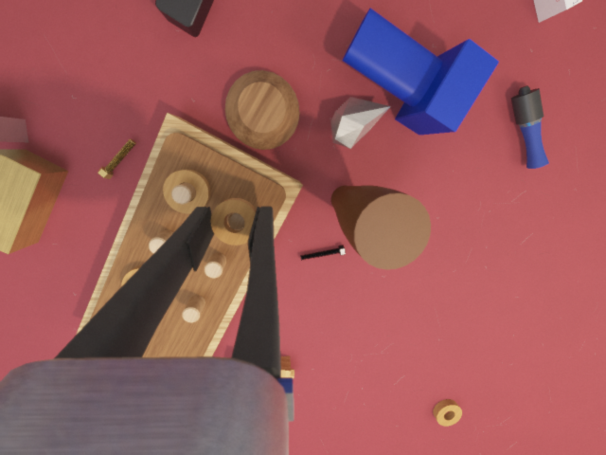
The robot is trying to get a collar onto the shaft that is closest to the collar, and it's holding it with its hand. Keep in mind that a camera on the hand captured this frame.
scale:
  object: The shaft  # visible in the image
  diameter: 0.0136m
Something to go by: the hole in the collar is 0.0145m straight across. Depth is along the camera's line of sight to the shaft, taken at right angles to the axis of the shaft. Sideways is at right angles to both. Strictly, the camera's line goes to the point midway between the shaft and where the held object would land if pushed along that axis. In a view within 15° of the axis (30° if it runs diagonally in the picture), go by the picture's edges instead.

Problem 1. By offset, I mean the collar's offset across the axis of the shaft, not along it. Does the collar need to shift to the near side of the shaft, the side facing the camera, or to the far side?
far
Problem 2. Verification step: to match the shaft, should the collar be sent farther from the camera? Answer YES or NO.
YES
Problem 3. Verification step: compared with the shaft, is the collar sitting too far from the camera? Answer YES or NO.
NO
